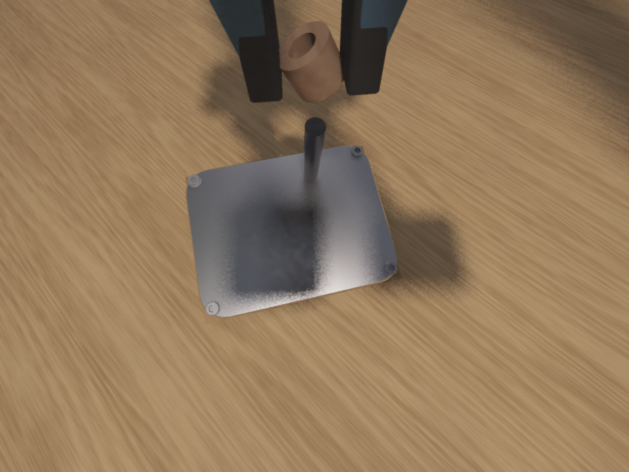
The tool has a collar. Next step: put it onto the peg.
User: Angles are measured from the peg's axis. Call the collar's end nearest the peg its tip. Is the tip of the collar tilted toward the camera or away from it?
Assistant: toward

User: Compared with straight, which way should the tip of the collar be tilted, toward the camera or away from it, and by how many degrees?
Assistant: Away from the camera, 4°

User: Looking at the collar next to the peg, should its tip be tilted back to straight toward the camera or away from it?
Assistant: Its tip should be tilted back away from the camera.

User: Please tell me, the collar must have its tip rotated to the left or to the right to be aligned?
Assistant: To the left.

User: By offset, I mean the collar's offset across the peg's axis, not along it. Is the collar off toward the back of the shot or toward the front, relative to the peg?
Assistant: Toward the back

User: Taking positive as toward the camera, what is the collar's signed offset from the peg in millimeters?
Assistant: -4.1 mm

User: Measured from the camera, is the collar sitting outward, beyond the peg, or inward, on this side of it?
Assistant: Outward
